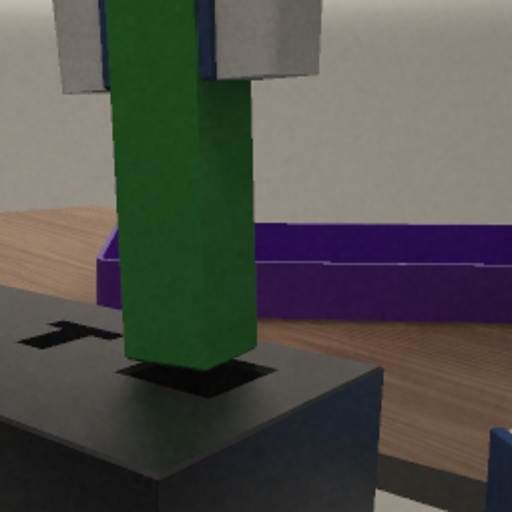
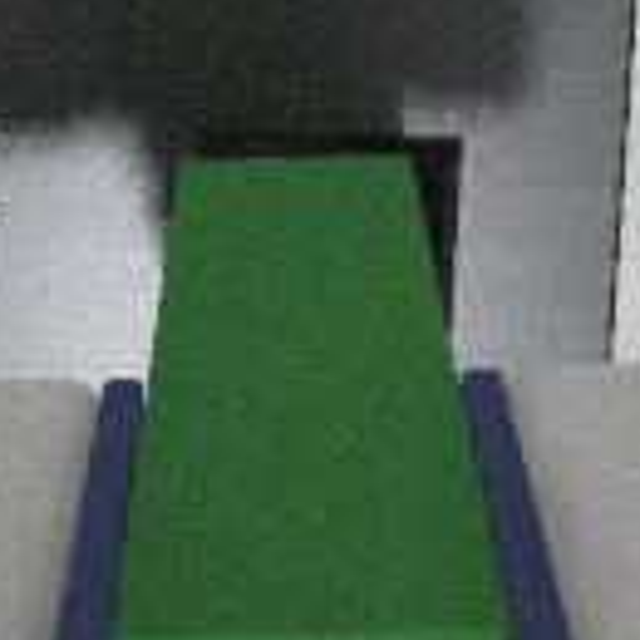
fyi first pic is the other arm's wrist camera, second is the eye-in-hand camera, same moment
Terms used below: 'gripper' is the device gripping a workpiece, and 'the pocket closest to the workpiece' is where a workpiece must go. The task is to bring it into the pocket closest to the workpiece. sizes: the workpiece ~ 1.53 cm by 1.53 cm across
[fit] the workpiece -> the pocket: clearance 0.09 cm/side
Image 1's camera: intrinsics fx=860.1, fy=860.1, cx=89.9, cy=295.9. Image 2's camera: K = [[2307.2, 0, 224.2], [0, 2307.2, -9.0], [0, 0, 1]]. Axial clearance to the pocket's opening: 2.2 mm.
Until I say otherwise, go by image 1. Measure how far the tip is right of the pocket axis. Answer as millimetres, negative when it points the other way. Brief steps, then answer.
Tip at (191, 354), pocket at (196, 370)
Gap along the axis ≈ 2.2 mm
Pushed straight in, it lands at (191, 367)
Its miss has a component of 5.0 px left
Scale that way ≈ 6.29 px/mm
Offset = 5.0 / 6.29 = 0.8 mm
So: -0.8
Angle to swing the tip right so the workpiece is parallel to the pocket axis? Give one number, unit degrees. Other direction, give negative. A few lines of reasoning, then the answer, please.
Tip at (191, 354)
50 mm back along its center line: (178, 31)
If it were straight, that would be at (198, 29)
The difference has a component of 19.3 px left
At about 6.78 px/mm, that's 19.3 / 6.78 = 2.8 mm
Its rear end leans asin(2.8 / 50) = 3° that way, so its tip points right
So: -3
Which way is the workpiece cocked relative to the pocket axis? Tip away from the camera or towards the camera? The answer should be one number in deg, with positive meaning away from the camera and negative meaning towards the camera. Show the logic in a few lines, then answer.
If it were straight, the workpiece would be seen about 73° from end-on
It's seen about 75° from end-on
Its rear end leans 75 - 73 = 2° away from the camera, so its tip points towards the camera
So: -2
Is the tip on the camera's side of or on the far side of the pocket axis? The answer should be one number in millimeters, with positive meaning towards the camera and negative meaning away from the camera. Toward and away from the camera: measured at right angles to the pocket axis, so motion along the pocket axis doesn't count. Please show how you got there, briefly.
Image 1: tip at (191, 354), pocket at (196, 370)
Image 2: tip at (297, 265), pocket at (317, 266)
Let g be the gap along the axis, d the offset away from image 1's camera, and s the offset to the right in image 1
s ≈ -0.8 mm
In image 1 it looks 2.5 mm out along the axis: 0.95 g + 0.3 d = 2.5
In image 2 it looks -0.4 mm out along the axis: 0.31 g - 0.89 d - 0.33 s = -0.4
Solving: g = 2.2 mm, d = 1.5 mm
So: -1.5
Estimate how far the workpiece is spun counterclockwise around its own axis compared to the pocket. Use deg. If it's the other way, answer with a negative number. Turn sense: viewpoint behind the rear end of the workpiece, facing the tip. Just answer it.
4
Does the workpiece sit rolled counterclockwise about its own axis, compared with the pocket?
Yes
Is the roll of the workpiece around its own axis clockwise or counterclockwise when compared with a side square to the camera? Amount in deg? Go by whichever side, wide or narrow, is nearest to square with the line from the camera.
Clockwise, 34 deg
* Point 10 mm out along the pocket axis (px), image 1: (197, 309)
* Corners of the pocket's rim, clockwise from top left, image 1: (121, 371), (186, 349), (271, 369), (208, 396)
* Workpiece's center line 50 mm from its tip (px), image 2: (309, 616)
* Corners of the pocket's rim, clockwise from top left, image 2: (197, 141), (449, 148), (435, 387), (188, 382)
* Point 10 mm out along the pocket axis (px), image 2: (330, 314)
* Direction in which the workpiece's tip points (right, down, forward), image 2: [0.02, -0.21, 0.98]
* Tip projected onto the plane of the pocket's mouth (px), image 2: (295, 255)
